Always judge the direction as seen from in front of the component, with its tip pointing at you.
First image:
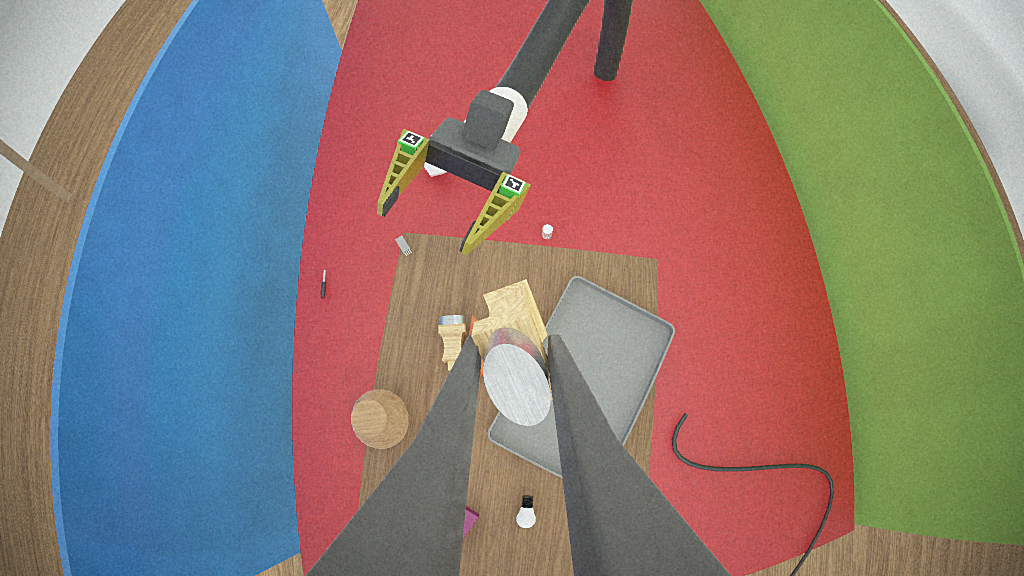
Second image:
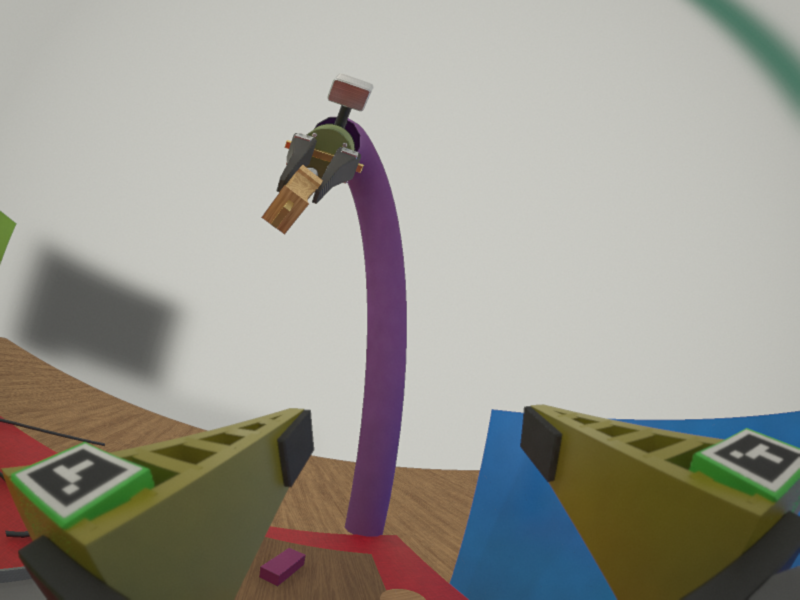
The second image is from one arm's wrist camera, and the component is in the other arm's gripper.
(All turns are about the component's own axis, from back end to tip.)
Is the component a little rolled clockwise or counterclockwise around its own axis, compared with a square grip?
clockwise
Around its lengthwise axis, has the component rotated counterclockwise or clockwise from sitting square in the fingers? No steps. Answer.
clockwise
